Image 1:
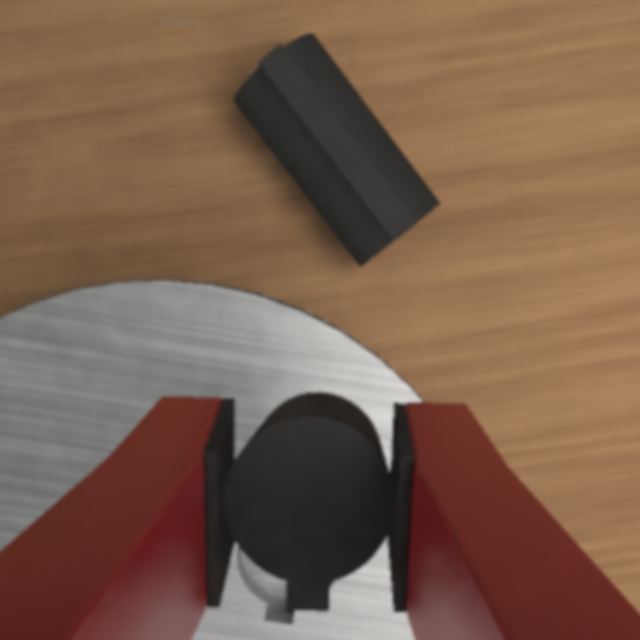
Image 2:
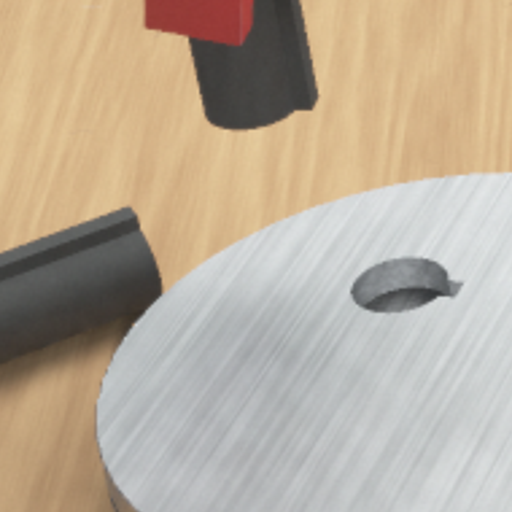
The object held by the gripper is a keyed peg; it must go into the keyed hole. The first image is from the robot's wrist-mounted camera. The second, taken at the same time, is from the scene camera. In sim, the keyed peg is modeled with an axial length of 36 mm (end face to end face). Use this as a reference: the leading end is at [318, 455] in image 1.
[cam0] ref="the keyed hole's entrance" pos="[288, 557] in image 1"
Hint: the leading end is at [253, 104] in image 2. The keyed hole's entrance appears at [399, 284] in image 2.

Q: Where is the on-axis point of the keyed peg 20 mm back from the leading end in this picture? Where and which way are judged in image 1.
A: [314, 477]

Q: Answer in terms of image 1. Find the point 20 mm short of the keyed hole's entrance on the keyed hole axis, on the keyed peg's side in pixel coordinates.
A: [282, 587]

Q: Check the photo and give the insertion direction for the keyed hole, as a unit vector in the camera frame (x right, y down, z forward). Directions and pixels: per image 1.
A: [0.01, -0.14, 0.99]

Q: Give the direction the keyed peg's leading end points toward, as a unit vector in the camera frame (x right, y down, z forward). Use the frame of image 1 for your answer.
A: [0.01, -0.14, 0.99]

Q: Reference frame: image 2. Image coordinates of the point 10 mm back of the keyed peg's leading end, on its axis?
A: [244, 59]

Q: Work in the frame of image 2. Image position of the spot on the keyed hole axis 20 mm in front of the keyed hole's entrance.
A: [385, 198]

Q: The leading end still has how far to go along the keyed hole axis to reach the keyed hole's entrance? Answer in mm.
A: 37.4 mm

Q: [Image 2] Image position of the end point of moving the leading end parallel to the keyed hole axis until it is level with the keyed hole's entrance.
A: [285, 268]

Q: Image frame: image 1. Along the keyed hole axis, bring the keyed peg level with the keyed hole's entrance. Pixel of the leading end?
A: [322, 425]

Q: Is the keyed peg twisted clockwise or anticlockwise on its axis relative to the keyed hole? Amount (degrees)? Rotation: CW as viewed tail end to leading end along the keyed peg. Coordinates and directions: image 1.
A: 7° anticlockwise

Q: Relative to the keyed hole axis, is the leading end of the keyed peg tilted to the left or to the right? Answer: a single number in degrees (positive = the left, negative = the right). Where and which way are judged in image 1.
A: 0

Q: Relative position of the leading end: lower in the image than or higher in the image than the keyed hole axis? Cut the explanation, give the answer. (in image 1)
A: Higher

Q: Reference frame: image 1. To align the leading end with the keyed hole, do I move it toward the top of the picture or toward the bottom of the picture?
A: Down

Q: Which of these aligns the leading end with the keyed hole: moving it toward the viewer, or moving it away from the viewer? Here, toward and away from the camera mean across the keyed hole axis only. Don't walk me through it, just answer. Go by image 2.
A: Toward

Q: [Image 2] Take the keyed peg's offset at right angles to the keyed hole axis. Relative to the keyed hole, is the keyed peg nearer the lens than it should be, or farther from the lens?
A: Farther
